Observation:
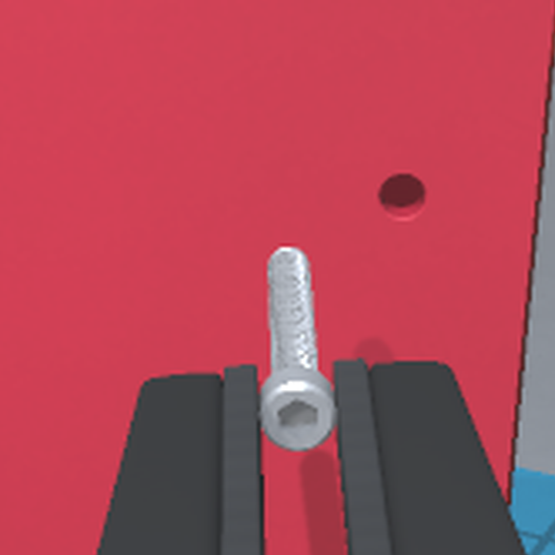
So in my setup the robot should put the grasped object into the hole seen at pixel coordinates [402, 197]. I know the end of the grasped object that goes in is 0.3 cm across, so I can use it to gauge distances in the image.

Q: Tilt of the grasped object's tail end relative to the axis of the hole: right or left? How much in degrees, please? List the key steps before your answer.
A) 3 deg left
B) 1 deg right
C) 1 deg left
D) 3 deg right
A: Tip at (288, 265)
20 mm back along its center line: (295, 384)
If it were straight, that would be at (281, 377)
The difference has a component of 14.6 px right
At about 16.1 px/mm, that's 14.6 / 16.1 = 0.9 mm
Its tail end leans asin(0.9 / 20) = 3° that way, so its tip points left
Answer: D
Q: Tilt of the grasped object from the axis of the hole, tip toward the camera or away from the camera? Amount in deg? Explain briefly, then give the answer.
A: Tip at (288, 265)
20 mm back along its center line: (295, 384)
If it were straight, that would be at (281, 377)
The difference has a component of 7.1 px away from the camera
At about 14.75 px/mm, that's 7.1 / 14.75 = 0.5 mm
Its tail end leans asin(0.5 / 20) = 1° that way, so its tip points toward the camera
Answer: Toward, 1 deg
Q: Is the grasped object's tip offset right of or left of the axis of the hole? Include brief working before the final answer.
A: Tip at (288, 265), hole at (402, 197)
Gap along the axis ≈ 14.5 mm
Pushed straight in, it lands at (292, 199)
Its miss has a component of 109.9 px left
Scale that way ≈ 13.09 px/mm
Offset = 109.9 / 13.09 = 8.4 mm
Answer: Left
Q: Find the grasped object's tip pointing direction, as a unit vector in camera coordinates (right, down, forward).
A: [0.06, -0.36, 0.93]
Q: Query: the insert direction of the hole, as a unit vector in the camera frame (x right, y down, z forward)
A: [0.10, -0.34, 0.94]
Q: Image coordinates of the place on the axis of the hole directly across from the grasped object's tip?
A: (408, 263)
